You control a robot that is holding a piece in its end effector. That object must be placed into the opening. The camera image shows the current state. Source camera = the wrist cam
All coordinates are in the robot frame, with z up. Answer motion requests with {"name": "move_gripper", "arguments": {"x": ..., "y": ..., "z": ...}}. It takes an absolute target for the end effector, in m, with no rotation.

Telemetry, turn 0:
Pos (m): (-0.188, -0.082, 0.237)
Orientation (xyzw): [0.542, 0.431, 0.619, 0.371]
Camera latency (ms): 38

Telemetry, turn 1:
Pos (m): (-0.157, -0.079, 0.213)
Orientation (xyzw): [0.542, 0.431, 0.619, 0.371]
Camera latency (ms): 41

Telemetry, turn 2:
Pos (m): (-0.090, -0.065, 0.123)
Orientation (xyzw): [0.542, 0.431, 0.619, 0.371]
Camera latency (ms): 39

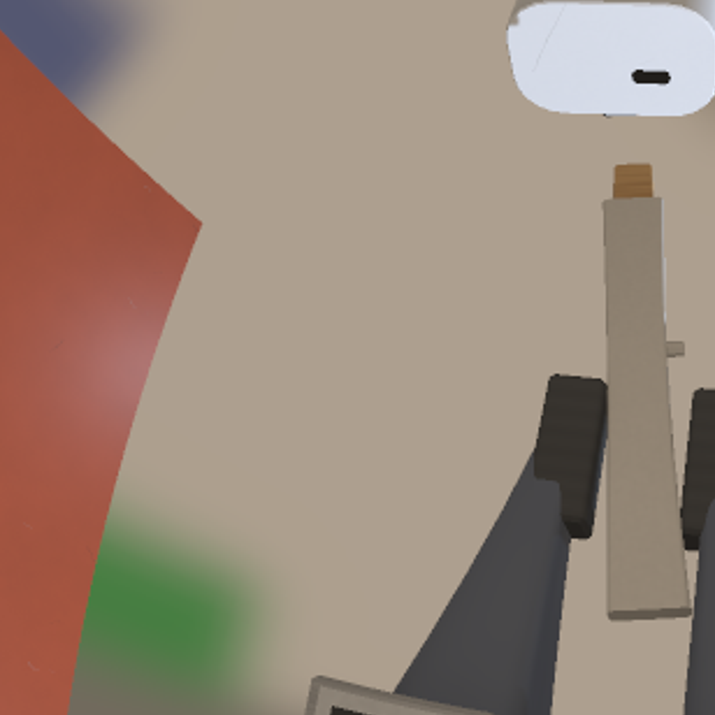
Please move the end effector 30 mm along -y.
{"name": "move_gripper", "arguments": {"x": -0.090, "y": -0.095, "z": 0.123}}
